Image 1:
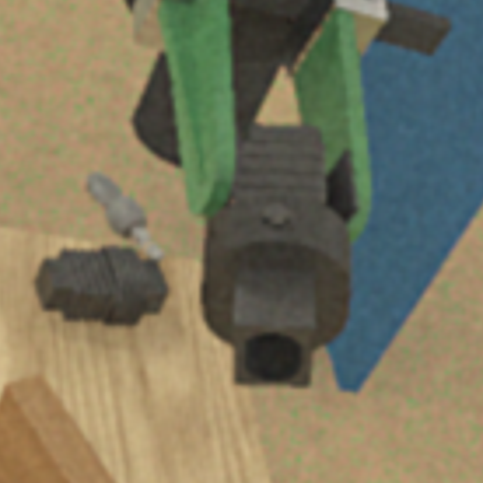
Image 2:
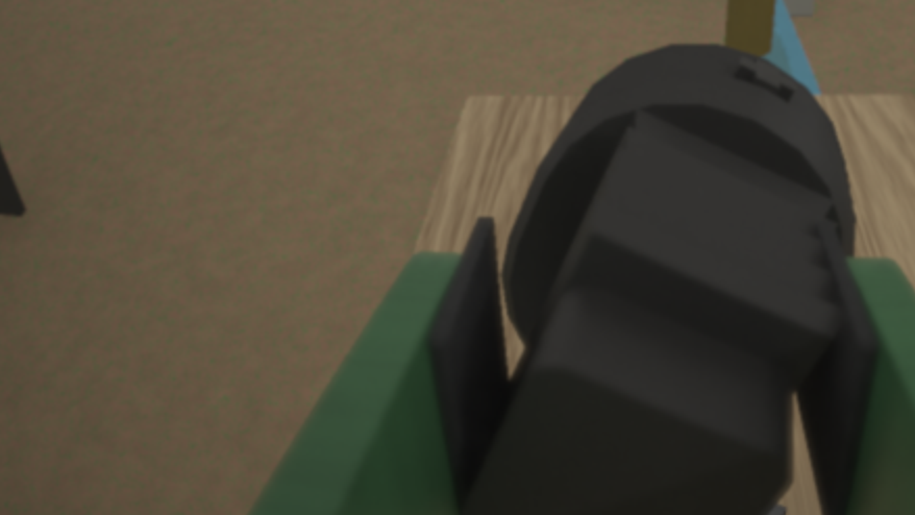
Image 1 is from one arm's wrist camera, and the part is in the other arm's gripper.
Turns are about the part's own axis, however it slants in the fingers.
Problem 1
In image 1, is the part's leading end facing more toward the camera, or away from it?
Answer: Toward
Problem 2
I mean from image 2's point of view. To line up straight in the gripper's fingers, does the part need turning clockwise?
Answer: No
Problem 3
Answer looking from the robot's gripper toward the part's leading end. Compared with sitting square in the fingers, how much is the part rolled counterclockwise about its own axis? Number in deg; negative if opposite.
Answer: -23
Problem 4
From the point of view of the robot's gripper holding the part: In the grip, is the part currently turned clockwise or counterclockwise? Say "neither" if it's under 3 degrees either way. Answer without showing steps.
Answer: Clockwise
